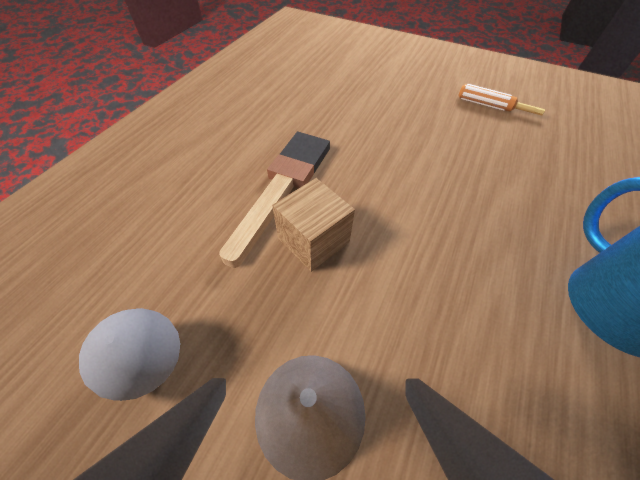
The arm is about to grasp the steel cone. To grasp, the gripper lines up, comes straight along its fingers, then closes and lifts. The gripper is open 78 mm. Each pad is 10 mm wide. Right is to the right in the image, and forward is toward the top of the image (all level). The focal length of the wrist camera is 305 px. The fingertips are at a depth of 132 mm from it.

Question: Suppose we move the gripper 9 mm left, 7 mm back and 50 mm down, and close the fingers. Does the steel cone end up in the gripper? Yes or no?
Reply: No
